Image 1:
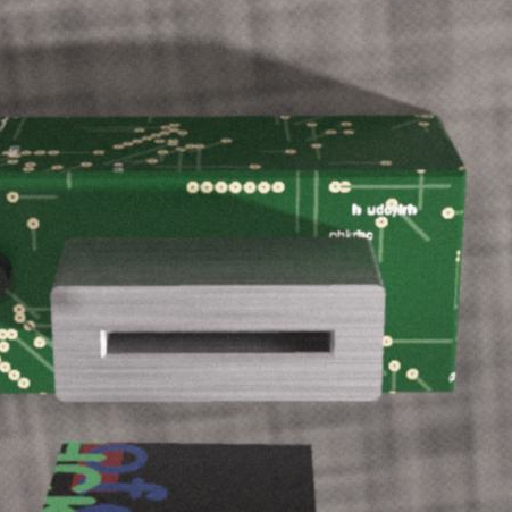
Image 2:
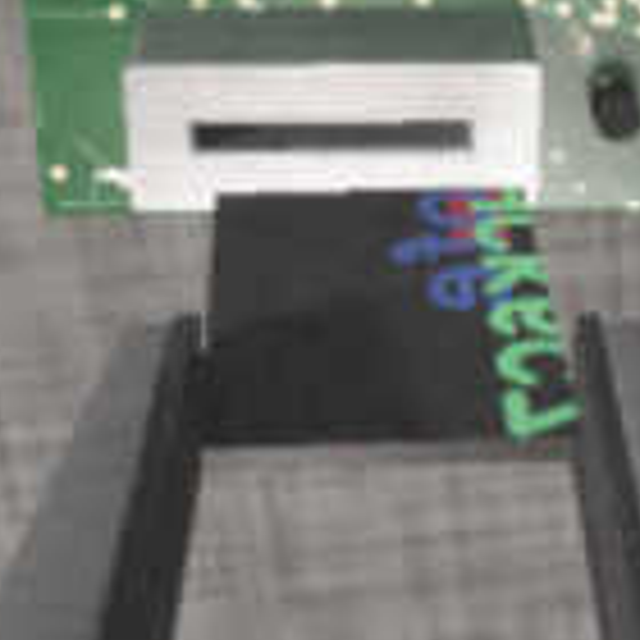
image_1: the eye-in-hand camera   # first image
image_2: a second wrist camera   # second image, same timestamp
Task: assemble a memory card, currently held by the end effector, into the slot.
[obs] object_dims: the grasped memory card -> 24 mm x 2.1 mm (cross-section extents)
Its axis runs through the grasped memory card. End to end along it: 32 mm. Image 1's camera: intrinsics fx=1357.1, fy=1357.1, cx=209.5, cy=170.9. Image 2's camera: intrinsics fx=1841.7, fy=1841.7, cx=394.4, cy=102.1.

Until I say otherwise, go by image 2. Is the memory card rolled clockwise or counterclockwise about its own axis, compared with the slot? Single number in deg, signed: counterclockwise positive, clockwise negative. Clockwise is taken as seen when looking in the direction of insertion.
0
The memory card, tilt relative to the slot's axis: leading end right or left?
Left
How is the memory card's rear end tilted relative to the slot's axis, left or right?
Right
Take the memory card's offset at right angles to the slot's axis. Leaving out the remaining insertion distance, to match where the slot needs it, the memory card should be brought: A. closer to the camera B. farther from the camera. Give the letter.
B
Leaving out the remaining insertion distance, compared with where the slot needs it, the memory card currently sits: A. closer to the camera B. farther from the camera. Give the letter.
A
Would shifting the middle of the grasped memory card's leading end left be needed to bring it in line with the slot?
Yes
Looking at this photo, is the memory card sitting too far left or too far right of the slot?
It's sitting too far right.
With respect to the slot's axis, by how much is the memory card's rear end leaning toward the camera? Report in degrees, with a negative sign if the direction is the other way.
-3
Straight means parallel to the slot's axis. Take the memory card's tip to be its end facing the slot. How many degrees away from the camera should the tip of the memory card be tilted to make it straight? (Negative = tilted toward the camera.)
3°
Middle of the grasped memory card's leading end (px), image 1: (187, 451)
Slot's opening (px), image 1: (217, 344)
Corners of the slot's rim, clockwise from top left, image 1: (104, 334), (331, 333), (330, 354), (105, 355)
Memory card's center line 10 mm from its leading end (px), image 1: (180, 504)
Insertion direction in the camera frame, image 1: [0.01, -0.33, 0.94]
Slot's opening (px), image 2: (333, 138)
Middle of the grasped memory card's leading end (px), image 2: (369, 198)
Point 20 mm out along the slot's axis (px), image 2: (331, 247)
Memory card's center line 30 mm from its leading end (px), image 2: (389, 435)
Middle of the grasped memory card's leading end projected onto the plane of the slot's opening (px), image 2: (367, 107)
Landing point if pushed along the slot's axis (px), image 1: (190, 368)
